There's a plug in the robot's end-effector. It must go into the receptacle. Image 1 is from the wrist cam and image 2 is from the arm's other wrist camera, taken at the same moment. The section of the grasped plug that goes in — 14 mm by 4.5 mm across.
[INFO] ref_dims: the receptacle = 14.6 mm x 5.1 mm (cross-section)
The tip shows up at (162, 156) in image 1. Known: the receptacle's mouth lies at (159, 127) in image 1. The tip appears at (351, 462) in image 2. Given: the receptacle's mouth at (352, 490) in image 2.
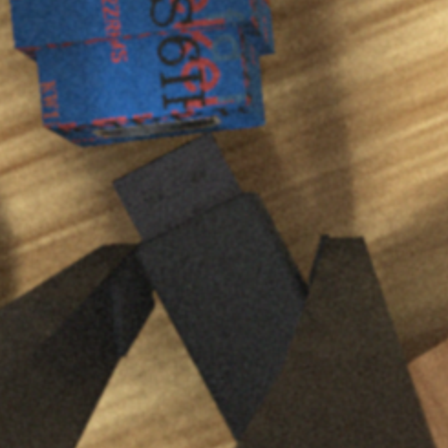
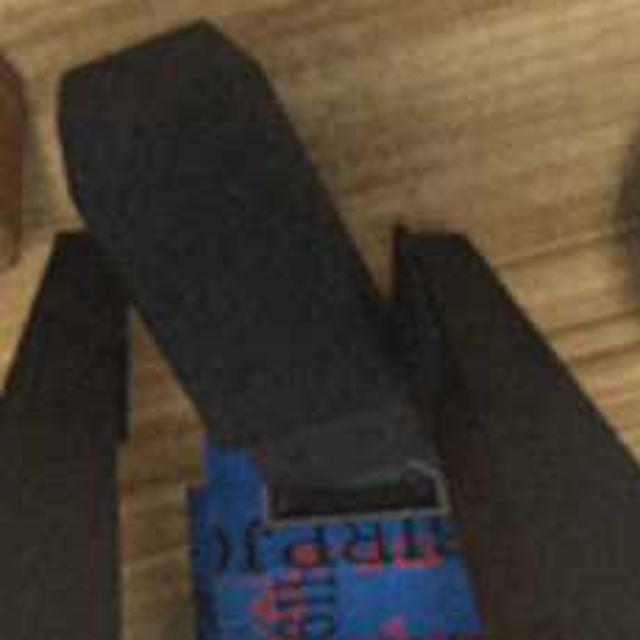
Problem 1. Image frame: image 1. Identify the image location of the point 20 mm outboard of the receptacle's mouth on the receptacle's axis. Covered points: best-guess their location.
(175, 282)
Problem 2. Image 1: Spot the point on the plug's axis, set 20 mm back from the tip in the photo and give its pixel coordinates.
(236, 295)
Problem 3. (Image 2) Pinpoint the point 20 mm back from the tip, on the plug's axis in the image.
(257, 294)
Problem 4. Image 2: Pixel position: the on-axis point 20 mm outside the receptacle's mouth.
(348, 330)
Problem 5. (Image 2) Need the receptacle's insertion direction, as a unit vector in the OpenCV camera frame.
[0.09, 0.81, 0.57]
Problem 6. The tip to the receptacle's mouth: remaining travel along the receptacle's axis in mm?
3.8 mm
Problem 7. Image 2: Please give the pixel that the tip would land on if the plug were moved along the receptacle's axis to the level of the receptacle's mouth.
(352, 491)
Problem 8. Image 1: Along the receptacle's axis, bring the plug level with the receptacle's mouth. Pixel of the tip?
(159, 127)
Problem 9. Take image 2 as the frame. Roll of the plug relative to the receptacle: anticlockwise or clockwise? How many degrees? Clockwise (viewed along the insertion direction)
2 degrees clockwise
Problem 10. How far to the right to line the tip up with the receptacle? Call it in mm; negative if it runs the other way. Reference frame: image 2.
+0.1
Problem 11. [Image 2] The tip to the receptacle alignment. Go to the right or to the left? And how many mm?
0.1 mm right
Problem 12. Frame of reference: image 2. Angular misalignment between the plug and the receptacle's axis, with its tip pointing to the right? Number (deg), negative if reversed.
+21
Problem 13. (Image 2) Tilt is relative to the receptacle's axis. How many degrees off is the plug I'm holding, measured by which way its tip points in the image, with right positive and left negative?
21°
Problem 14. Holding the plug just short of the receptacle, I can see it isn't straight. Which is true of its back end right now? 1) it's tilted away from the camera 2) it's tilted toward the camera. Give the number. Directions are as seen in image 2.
1
